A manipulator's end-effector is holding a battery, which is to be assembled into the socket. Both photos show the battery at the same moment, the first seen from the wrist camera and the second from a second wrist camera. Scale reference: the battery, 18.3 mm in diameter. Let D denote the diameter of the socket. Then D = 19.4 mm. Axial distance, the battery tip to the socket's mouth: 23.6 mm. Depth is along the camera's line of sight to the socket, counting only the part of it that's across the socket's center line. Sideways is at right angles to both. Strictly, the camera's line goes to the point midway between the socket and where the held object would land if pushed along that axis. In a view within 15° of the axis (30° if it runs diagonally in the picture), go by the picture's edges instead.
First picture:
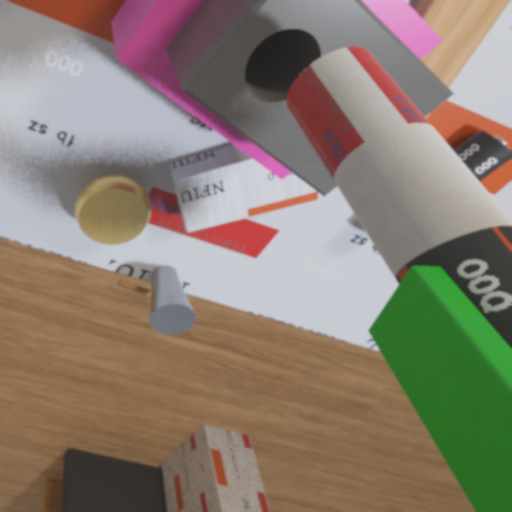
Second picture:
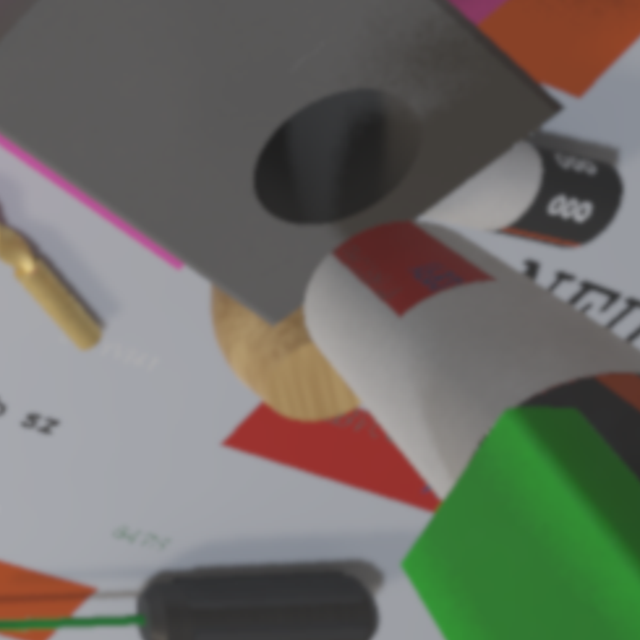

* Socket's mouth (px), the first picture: [282, 67]
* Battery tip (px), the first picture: [327, 82]
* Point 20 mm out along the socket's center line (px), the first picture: [308, 95]
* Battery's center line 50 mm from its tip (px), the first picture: [466, 273]
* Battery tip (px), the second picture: [395, 299]
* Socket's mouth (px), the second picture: [335, 160]
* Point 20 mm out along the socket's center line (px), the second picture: [409, 248]
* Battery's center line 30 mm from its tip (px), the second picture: [508, 400]
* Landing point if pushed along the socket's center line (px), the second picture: [311, 190]
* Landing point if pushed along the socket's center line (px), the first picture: [292, 50]

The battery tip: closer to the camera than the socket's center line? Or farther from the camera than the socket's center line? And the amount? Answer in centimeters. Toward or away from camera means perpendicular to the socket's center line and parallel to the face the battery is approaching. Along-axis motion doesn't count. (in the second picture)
Farther, 0.20 cm

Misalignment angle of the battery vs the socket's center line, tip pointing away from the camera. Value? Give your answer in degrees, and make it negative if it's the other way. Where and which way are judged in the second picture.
21

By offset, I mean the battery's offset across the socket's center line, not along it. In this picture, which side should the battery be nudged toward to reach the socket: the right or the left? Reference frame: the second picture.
It should be nudged toward the right.

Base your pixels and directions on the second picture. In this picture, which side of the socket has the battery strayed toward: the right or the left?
It has strayed toward the left.

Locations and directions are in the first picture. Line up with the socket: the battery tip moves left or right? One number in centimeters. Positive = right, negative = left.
-0.13
